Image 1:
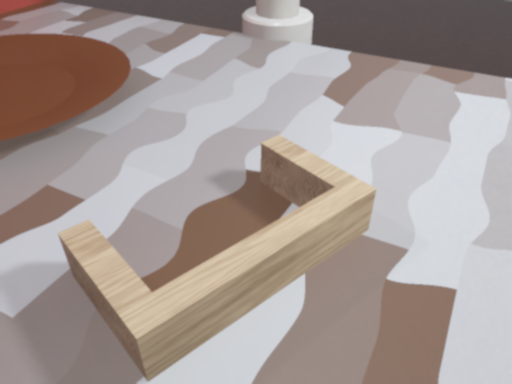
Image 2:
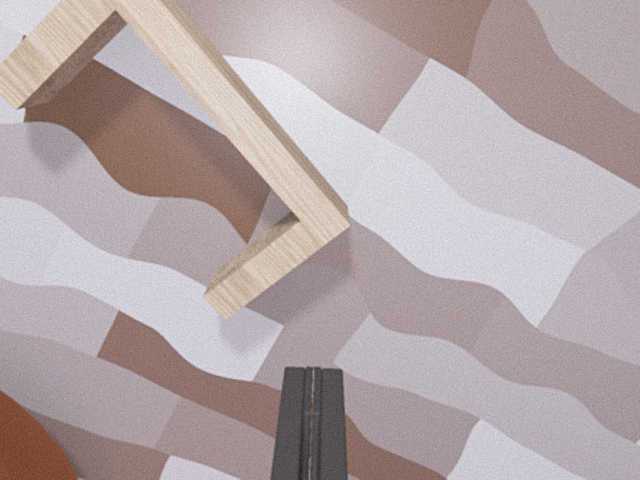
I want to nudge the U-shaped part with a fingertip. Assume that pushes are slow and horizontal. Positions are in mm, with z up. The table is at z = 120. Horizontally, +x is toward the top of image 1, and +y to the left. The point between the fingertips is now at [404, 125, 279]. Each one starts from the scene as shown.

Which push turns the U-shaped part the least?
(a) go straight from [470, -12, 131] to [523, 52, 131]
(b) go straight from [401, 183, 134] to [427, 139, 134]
(b)

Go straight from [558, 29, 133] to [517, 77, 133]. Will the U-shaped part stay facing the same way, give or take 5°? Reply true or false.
false

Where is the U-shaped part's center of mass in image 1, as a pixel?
[243, 244]

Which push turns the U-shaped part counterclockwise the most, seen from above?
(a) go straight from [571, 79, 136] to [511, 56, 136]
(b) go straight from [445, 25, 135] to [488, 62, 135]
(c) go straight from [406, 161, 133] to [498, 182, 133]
(b)

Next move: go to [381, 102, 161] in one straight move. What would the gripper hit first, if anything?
Nothing

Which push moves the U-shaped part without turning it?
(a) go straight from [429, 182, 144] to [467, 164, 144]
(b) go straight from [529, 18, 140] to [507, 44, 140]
(b)
